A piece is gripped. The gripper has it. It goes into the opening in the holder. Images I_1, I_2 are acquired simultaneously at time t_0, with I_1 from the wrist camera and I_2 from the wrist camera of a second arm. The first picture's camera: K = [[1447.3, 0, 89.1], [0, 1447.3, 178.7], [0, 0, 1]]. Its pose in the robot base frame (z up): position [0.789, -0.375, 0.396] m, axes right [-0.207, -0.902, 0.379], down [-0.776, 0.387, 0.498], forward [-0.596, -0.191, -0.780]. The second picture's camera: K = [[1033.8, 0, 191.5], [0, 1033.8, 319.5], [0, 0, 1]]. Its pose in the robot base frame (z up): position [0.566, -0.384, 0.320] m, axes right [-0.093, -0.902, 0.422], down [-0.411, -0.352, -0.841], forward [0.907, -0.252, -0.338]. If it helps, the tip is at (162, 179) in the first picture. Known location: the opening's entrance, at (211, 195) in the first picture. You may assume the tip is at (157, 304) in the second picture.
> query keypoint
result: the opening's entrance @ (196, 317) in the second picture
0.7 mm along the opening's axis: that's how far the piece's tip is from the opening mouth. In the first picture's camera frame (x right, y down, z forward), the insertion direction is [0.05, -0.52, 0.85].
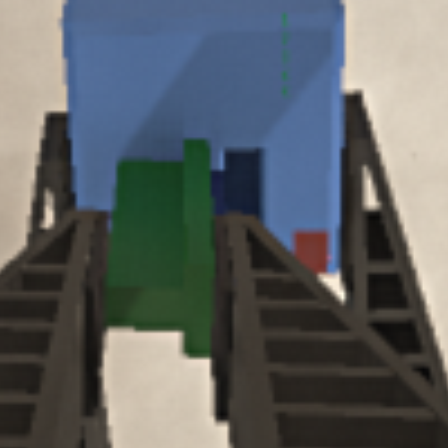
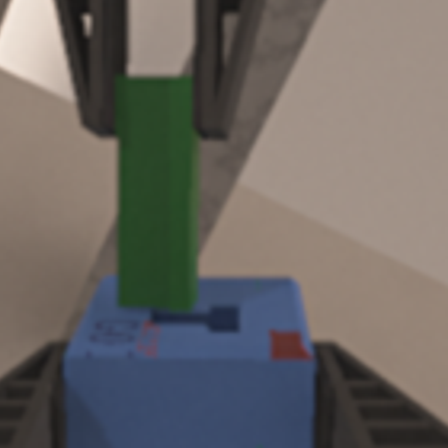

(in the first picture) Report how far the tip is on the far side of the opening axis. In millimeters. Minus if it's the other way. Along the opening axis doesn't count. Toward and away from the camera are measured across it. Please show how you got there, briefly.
The first picture: tip at (162, 179), opening at (211, 195)
The second picture: tip at (157, 304), opening at (196, 317)
Let g be the gap along the axis, d the offset away from the first picture's camera, and s the offset to the right in the first picture
s ≈ -5.4 mm
In the first picture it looks -2.0 mm out along the axis: 0.53 g + 0.85 d + 0.03 s = -2.0
In the second picture it looks 1.6 mm out along the axis: 0.95 g - 0.3 d - 0.02 s = 1.6
Solving: g = 0.7 mm, d = -2.6 mm
Final answer: -2.6

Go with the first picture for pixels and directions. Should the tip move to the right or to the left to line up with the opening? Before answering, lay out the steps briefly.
Tip at (162, 179), opening at (211, 195)
Gap along the axis ≈ 0.7 mm
Pushed straight in, it lands at (162, 175)
Its miss has a component of 48.6 px to the left
Scale that way ≈ 8.98 px/mm
Offset = 48.6 / 8.98 = 5.4 mm
Final answer: Right

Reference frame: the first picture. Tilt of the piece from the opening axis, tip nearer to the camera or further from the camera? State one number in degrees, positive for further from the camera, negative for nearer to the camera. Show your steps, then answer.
Tip at (162, 179)
20 mm back along its center line: (159, 262)
If it were straight, that would be at (160, 283)
The difference has a component of 20.2 px nearer to the camera
At about 8.34 px/mm, that's 20.2 / 8.34 = 2.4 mm
Its rear end leans asin(2.4 / 20) = 7° that way, so its tip points further from the camera
Final answer: 7
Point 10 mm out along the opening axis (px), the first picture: (212, 245)
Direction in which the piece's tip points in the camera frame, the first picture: [0.06, -0.41, 0.91]
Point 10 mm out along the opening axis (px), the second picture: (196, 241)
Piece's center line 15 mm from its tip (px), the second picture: (157, 190)
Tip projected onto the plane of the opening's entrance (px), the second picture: (157, 310)
